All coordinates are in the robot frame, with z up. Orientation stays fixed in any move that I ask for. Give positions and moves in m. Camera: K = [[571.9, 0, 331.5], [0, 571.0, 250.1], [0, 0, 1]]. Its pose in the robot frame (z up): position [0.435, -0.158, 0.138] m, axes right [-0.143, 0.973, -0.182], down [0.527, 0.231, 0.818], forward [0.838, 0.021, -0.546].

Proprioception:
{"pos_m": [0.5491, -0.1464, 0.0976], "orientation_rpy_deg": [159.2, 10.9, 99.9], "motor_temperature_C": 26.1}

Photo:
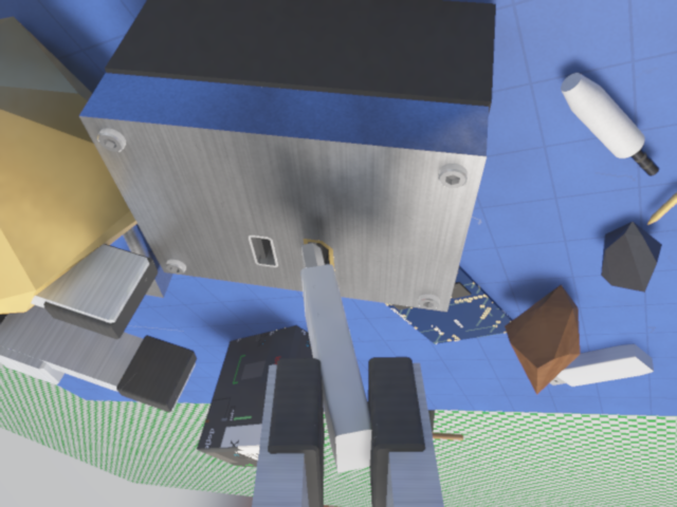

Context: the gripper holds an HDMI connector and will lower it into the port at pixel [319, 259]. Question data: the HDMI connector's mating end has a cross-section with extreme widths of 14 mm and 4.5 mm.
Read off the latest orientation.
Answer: [159.2, 10.9, 99.9]
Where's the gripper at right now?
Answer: [0.5491, -0.1464, 0.0976]
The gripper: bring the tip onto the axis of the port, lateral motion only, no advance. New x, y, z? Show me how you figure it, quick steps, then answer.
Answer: Now at [0.5491, -0.1464, 0.0976]
Move by [0.0060, 0.0017, 0.0000]
x: 0.5491 + 0.0060 = 0.5551
y: -0.1464 + 0.0017 = -0.1447
z: 0.0976 + 0.0000 = 0.0976
Answer: [0.5551, -0.1447, 0.0976]
